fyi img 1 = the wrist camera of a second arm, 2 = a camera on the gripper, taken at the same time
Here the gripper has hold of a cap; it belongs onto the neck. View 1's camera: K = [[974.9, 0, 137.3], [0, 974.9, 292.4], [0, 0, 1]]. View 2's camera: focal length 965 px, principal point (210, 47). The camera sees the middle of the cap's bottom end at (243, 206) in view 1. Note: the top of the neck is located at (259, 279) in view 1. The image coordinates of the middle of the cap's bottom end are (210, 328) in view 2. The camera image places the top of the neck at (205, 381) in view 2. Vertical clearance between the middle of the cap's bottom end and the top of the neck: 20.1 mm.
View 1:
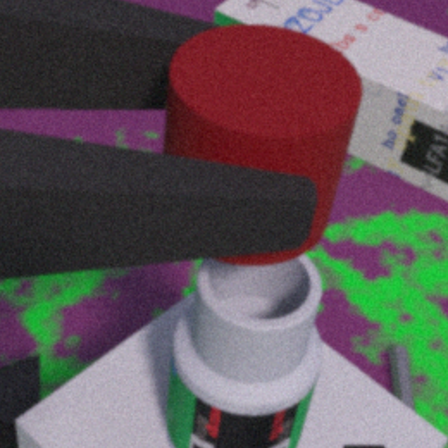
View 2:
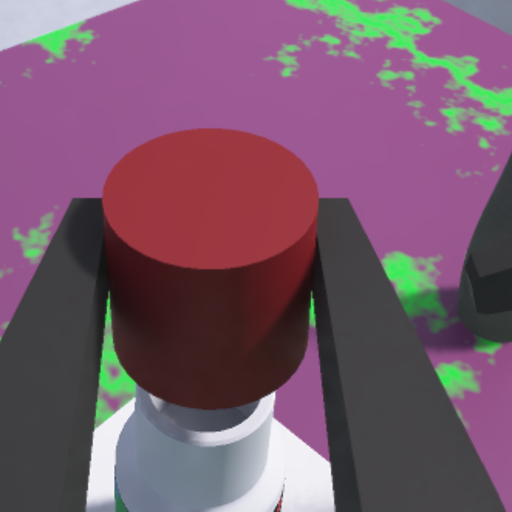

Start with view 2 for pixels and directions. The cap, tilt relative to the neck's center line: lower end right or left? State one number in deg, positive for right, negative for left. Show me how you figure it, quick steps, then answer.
Lower end at (210, 328)
20 mm back along its center line: (210, 235)
If it were straight, that would be at (216, 238)
The difference has a component of 6.2 px left
At about 6.64 px/mm, that's 6.2 / 6.64 = 0.9 mm
Its top leans asin(0.9 / 20) = 3° that way, so its lower end points right
Final answer: 3
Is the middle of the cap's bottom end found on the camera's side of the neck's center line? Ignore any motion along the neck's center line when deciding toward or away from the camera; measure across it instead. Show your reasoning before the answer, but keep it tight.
View 2: lower end at (210, 328), neck at (205, 381)
View 1: lower end at (243, 206), neck at (259, 279)
Let g be the gap along the axis, d the offset away from view 2's camera, and s the offset to the right in view 2
s ≈ 0.2 mm
In view 2 it looks 8.1 mm out along the axis: 0.62 g + 0.79 d = 8.1
In view 1 it looks -5.4 mm across the axis (right is positive): 0.99 d + 0.1 s = -5.4
Solving: g = 20.0 mm, d = -5.5 mm
Final answer: yes
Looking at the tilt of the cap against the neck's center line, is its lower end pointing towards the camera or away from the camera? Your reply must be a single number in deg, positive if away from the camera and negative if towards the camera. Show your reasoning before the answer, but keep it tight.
If it were straight, the cap would be seen about 41° from end-on
It's seen about 42° from end-on
Its top leans 42 - 41 = 1° away from the camera, so its lower end points towards the camera
Final answer: -1
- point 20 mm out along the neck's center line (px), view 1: (272, 208)
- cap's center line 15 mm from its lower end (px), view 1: (254, 142)
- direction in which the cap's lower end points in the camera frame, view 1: [-0.05, 0.68, 0.73]
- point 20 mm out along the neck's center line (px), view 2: (210, 303)
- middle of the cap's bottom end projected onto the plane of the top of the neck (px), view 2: (205, 408)
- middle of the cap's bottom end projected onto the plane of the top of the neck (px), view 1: (232, 277)
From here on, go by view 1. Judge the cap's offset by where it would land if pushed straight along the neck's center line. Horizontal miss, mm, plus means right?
-5.4 mm
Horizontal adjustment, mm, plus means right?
5.4 mm
